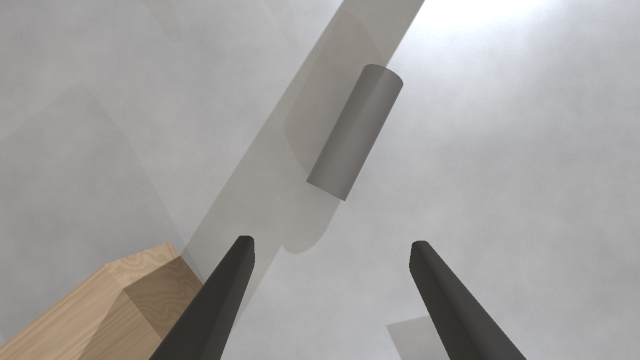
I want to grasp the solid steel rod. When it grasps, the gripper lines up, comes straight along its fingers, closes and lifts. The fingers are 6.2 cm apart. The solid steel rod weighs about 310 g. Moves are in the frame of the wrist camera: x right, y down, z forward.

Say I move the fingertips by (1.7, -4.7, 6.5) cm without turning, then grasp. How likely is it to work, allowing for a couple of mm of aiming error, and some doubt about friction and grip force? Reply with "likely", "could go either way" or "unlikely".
likely
